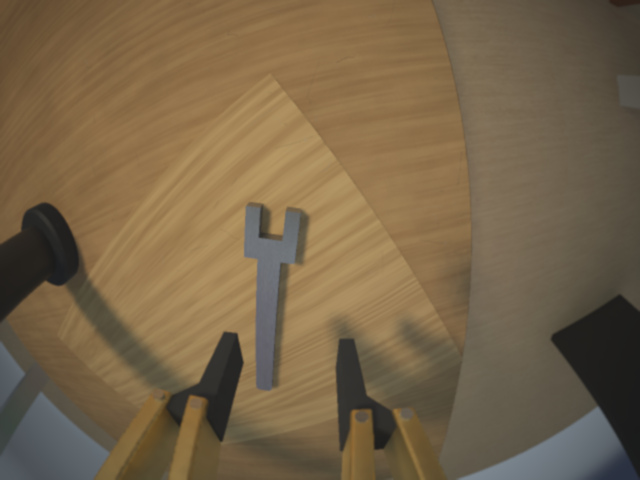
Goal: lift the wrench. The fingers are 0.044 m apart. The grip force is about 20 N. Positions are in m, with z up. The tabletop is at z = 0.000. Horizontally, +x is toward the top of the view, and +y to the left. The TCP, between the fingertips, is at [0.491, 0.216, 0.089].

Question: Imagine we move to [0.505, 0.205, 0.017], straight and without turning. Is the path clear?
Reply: Yes.

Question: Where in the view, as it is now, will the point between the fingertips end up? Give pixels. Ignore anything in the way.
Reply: [314, 253]

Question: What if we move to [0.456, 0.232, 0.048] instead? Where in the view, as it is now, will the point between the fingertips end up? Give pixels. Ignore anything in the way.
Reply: [273, 341]

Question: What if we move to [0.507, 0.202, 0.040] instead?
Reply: [319, 268]
